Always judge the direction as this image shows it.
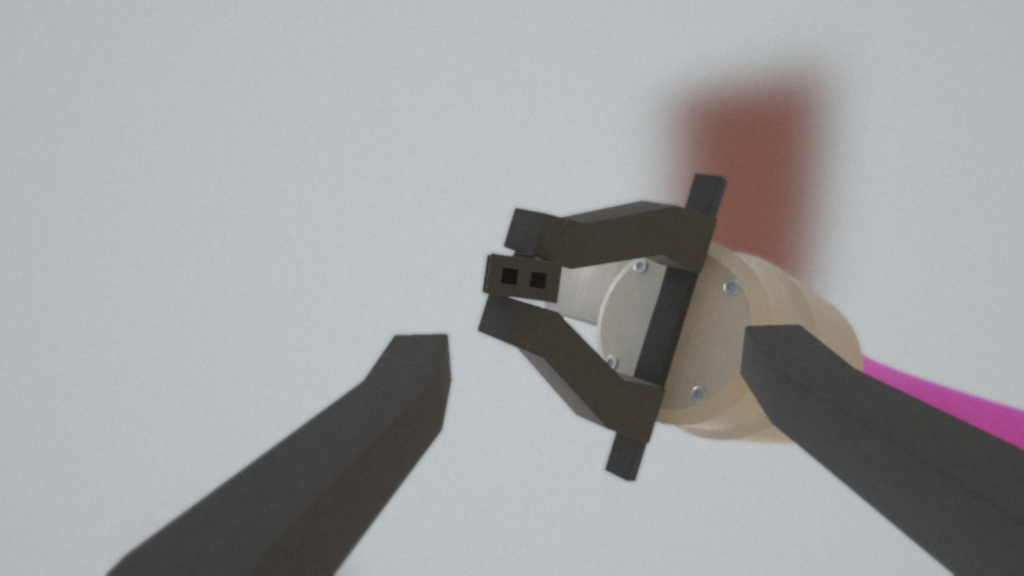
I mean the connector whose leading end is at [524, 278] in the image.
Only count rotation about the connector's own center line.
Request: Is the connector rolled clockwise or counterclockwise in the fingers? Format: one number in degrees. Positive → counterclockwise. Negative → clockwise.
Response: +9
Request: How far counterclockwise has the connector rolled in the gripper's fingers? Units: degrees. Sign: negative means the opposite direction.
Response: +9
